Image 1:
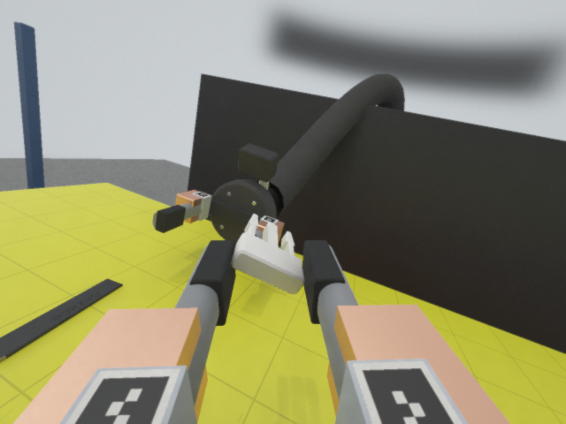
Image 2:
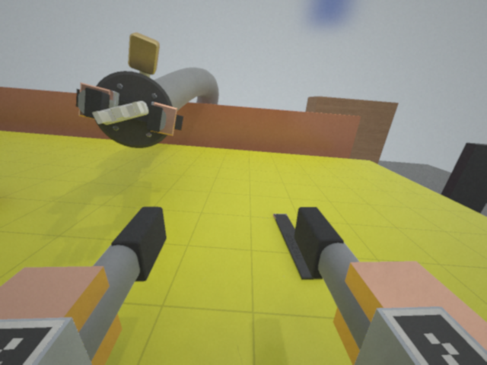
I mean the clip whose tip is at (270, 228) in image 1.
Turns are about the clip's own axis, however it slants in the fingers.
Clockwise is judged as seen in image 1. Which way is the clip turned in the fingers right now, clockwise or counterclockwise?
Clockwise
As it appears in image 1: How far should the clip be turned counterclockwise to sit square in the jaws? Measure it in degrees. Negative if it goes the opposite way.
29
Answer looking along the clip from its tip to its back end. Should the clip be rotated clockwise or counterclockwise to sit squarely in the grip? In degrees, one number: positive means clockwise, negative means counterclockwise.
29
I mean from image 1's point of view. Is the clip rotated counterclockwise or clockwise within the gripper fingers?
Clockwise
